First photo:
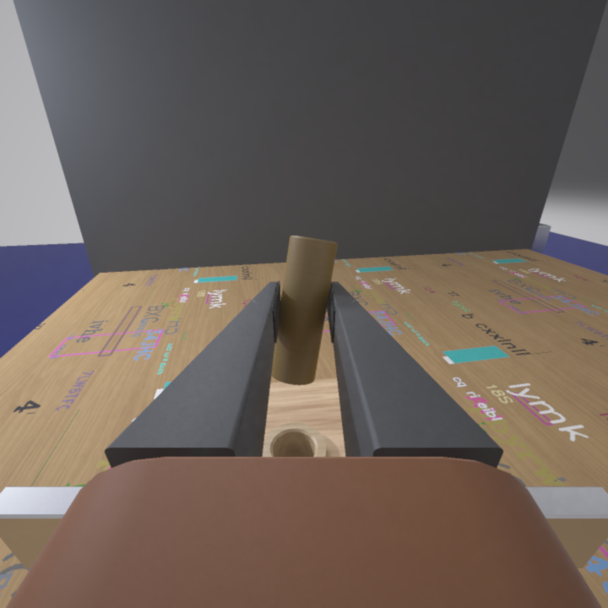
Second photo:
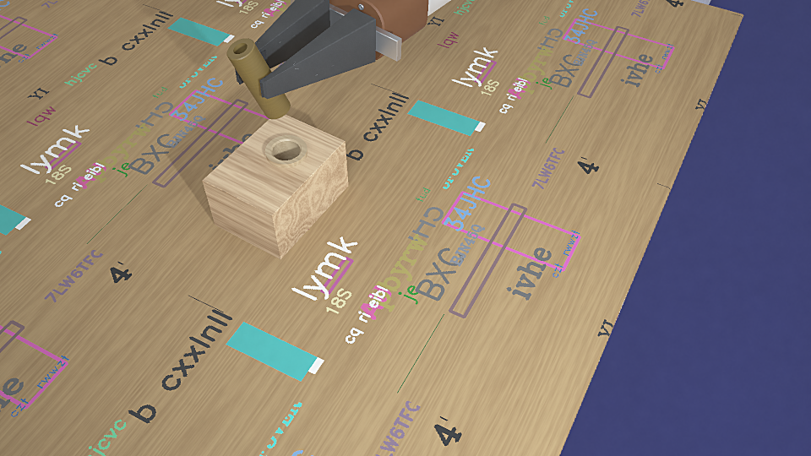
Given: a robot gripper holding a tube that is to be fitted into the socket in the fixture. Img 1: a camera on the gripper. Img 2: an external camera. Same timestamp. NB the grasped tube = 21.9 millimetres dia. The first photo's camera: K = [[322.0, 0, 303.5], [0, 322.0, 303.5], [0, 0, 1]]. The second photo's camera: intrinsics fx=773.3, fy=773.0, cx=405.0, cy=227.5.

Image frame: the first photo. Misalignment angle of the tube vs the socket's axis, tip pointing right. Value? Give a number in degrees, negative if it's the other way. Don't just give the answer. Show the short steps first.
Tip at [292, 375]
50 mm back along its center line: [308, 274]
If it were straight, that would be at [291, 279]
The difference has a component of 18.2 px right
At about 2.25 px/mm, that's 18.2 / 2.25 = 8.1 mm
Its top leans asin(8.1 / 50) = 9° that way, so its tip points left
So: -9

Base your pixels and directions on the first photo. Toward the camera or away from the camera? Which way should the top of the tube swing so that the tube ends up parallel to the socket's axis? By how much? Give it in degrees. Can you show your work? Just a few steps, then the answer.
If it were straight, the tube would be seen about 53° from end-on
It's seen about 68° from end-on
Its top leans 68 - 53 = 15° away from the camera, so its tip points toward the camera
So: toward, 15°

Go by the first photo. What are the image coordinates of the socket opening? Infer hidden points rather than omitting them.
[294, 446]

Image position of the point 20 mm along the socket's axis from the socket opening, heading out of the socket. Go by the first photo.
[293, 419]

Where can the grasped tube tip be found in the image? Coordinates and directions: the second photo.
[277, 108]

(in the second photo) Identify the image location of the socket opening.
[286, 149]

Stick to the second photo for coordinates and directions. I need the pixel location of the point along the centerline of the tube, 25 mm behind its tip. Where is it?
[264, 87]

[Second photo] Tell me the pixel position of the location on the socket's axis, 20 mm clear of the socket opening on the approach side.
[283, 131]

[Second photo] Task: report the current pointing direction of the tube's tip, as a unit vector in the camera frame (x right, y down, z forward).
[0.27, 0.53, 0.80]

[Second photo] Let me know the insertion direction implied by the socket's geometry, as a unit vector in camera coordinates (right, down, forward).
[0.00, 0.64, 0.77]

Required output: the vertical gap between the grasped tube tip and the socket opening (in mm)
46.4 mm

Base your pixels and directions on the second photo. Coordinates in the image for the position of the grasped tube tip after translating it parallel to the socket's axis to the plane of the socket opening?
[284, 150]

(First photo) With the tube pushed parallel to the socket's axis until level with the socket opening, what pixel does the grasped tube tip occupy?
[294, 443]

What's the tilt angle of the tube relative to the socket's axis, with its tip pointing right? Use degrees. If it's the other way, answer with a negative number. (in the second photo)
17

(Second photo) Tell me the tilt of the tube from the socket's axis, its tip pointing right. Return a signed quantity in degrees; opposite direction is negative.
17
